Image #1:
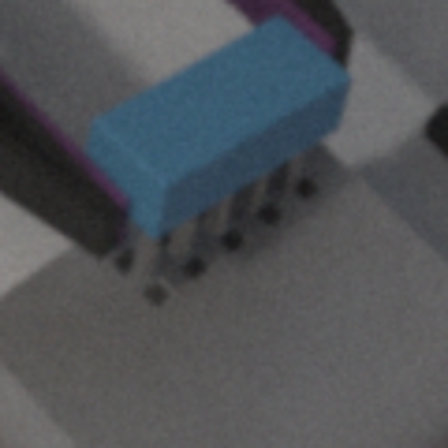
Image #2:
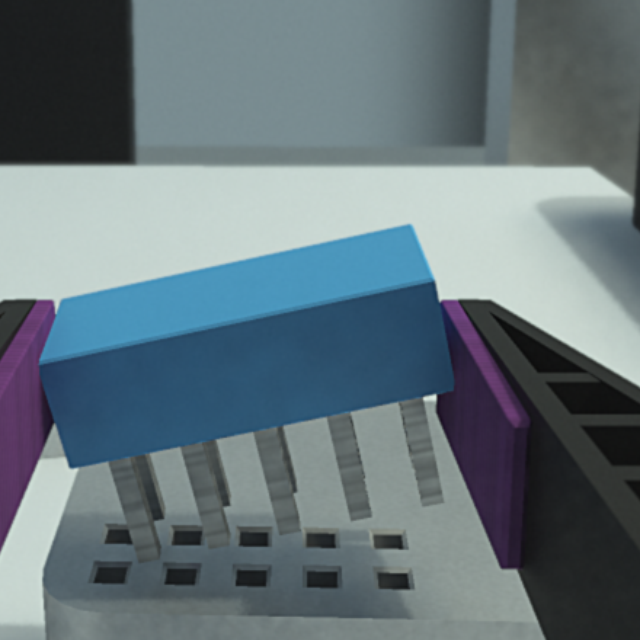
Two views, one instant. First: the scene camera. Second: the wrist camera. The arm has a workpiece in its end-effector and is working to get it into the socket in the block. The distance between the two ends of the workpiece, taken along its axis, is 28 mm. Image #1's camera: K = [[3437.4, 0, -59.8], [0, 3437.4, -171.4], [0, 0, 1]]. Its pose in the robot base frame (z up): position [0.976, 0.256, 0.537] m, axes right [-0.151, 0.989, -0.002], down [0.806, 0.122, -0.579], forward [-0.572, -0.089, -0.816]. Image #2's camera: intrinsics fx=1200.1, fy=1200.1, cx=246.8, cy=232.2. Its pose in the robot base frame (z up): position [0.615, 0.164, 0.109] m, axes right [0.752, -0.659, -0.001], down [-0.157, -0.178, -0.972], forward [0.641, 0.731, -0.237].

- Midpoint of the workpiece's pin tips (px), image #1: [197, 214]
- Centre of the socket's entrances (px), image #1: [216, 222]
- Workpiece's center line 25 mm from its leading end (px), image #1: [221, 108]
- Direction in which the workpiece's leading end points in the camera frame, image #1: [-0.11, 0.74, 0.66]
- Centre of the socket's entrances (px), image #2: [252, 555]
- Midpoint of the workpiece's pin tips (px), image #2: [288, 507]
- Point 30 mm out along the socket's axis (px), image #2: [252, 314]
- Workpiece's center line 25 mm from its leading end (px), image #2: [239, 310]
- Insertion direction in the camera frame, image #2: [0.00, 0.95, 0.31]
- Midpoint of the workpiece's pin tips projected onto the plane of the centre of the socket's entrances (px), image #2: [288, 556]
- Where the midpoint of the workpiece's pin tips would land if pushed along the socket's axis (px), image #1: [196, 235]

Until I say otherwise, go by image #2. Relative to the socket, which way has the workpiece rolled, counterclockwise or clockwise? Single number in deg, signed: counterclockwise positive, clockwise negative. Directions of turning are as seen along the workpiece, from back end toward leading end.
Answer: 2

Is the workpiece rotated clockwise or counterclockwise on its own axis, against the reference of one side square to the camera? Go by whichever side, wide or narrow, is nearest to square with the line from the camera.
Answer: Clockwise

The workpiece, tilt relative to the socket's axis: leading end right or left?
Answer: Right

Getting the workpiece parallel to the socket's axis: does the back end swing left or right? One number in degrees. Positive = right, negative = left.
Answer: 13

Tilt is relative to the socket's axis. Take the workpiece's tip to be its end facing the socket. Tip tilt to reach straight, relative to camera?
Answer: 2° toward the camera.

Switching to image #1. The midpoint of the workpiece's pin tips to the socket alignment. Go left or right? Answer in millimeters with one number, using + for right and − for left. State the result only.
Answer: 3.2
